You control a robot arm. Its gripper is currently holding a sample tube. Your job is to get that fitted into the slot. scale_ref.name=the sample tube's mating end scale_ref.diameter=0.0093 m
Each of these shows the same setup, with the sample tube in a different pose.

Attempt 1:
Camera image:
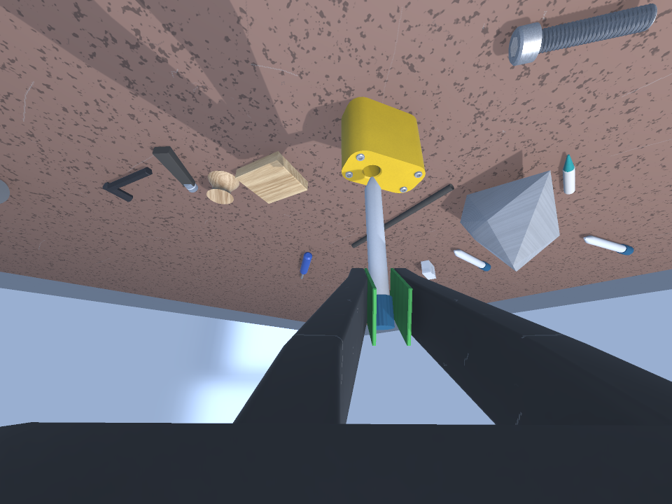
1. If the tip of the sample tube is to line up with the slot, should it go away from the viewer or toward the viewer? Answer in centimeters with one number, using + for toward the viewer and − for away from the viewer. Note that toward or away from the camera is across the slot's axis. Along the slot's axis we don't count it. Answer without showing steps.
0.0
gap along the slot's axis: 0.4 cm

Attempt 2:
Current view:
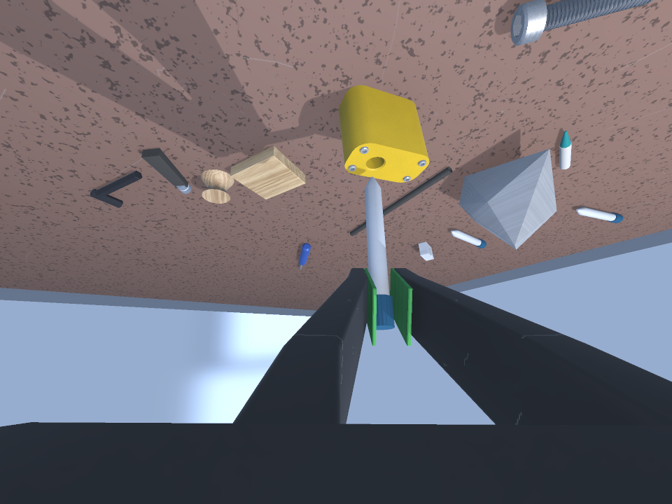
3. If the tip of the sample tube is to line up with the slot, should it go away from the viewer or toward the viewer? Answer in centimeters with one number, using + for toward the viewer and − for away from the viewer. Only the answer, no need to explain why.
0.4
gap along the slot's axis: 0.6 cm

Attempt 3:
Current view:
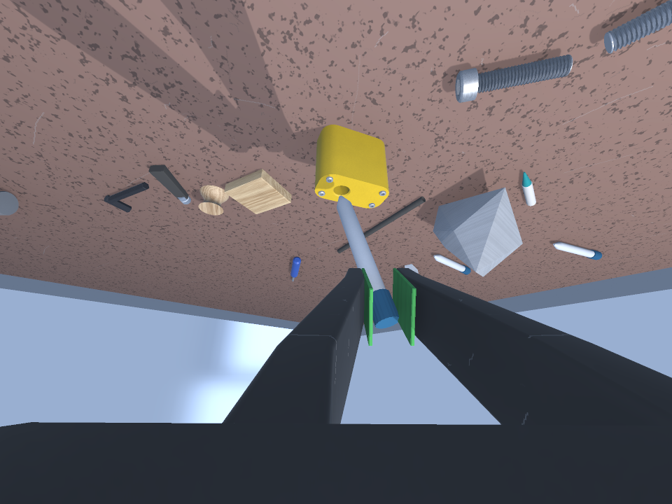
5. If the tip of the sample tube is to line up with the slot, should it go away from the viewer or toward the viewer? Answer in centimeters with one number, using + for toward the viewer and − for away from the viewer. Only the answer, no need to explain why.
-0.8
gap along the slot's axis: 1.1 cm

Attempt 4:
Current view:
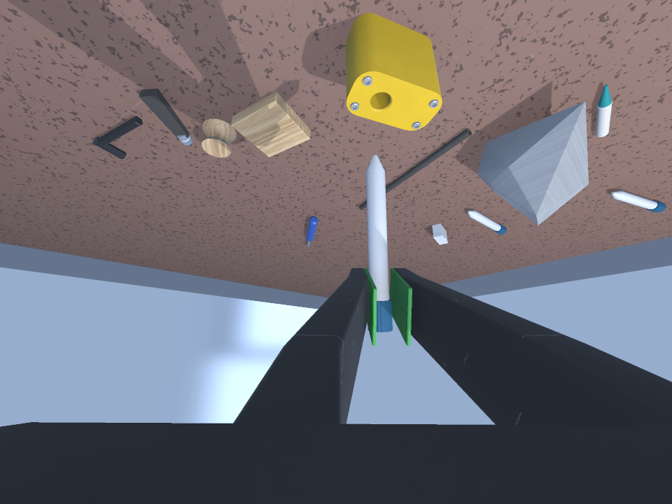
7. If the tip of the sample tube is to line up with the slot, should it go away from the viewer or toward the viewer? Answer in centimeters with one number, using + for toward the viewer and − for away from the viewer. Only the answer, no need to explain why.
0.5
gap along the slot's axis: 2.9 cm

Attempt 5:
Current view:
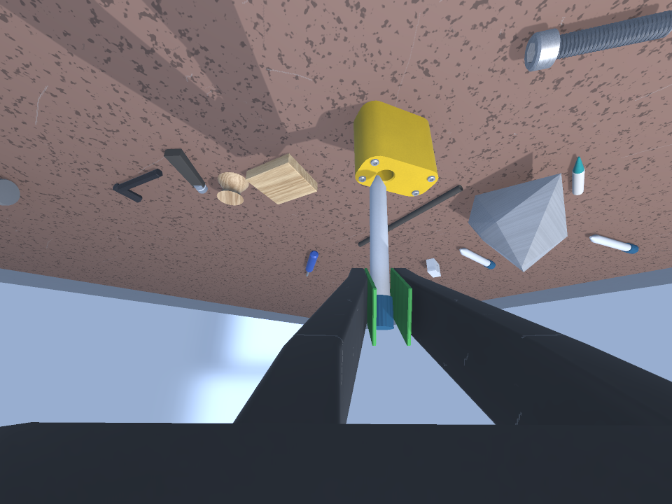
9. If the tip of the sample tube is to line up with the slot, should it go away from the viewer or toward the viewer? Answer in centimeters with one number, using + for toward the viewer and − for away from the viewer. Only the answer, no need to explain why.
-0.4
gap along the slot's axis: 0.3 cm

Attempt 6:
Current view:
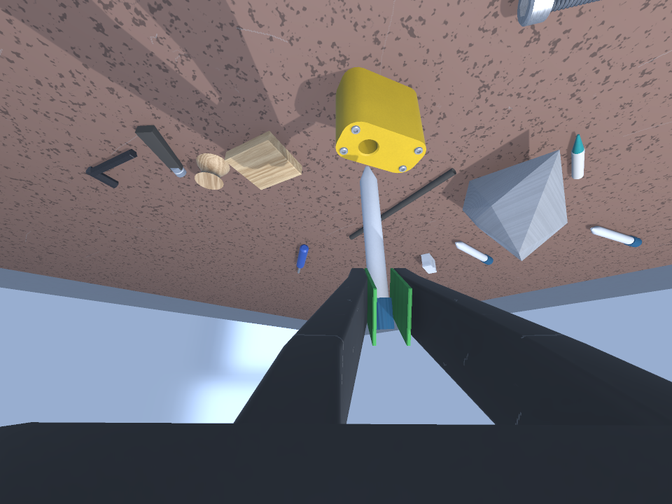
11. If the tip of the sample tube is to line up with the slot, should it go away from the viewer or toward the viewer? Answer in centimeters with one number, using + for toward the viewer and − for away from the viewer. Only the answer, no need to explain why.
0.5
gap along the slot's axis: 0.9 cm

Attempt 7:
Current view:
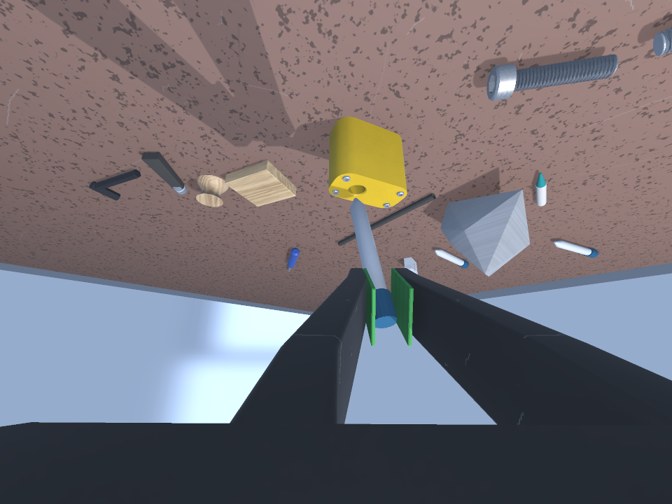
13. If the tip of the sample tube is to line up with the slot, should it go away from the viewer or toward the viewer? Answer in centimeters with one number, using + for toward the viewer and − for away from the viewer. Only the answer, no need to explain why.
0.5
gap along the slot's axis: 0.3 cm

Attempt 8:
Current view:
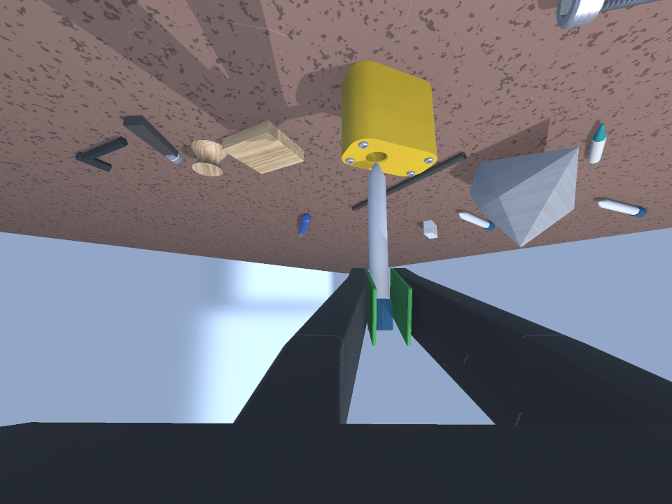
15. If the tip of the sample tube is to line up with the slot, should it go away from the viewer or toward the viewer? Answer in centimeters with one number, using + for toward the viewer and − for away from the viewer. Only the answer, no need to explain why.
0.5
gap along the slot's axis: 0.0 cm
